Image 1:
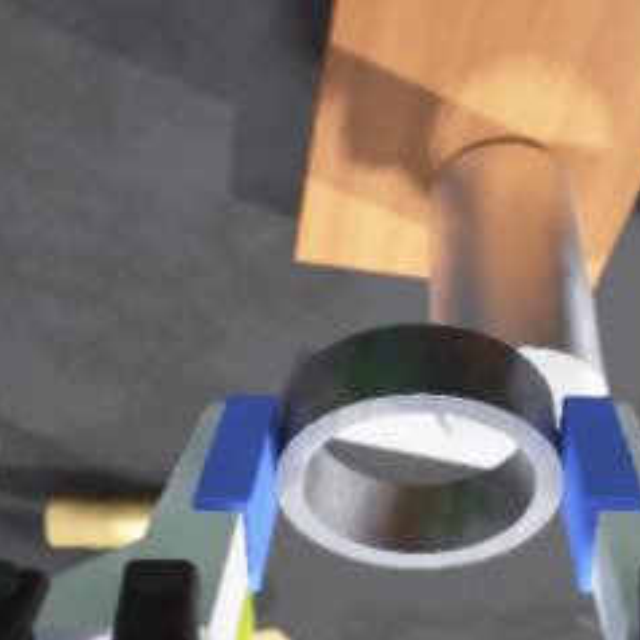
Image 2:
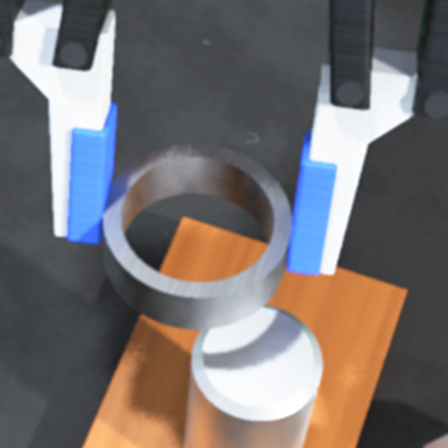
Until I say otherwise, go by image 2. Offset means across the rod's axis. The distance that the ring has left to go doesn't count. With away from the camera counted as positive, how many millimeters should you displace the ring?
-15 mm
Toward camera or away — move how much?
15 mm toward the camera.
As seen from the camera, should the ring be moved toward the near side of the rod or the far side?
near
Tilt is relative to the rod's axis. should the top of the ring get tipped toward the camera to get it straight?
yes
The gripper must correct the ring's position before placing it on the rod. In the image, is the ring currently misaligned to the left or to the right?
To the left
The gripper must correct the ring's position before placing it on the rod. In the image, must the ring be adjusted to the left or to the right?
To the right
